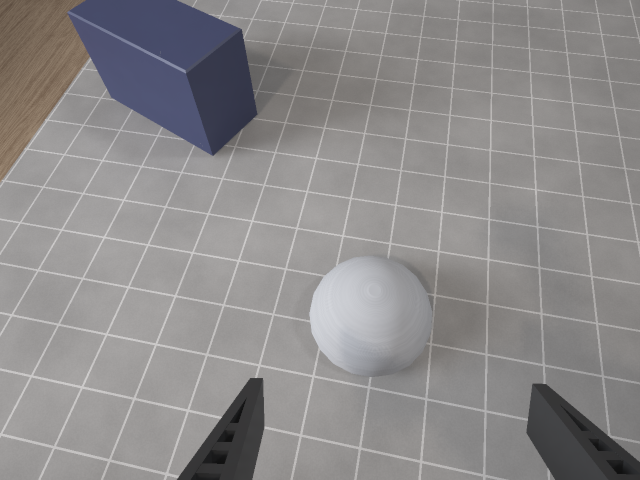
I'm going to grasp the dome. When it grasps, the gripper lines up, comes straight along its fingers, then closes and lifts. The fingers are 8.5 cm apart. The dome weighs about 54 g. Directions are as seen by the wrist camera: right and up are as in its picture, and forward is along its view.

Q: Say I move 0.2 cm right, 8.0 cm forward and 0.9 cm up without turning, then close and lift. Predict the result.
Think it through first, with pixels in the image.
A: Open fingertips: [288, 328] and [460, 330]
Their height above the table: 3.4 cm
Way in: clear.
Between the pads: nothing. They close 0.3 cm short of it.
Answer: The fingers miss it, and close on air.

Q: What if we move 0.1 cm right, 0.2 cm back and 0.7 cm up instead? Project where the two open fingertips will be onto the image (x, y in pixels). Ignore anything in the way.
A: [267, 382] and [537, 388]

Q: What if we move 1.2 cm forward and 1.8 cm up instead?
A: [269, 338] and [514, 343]

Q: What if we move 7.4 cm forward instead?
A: [282, 348] and [459, 352]

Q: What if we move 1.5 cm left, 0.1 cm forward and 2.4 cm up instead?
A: [218, 326] and [481, 331]

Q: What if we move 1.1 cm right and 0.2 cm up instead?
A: [299, 397] and [565, 402]

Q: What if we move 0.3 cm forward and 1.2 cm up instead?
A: [265, 362] and [524, 367]
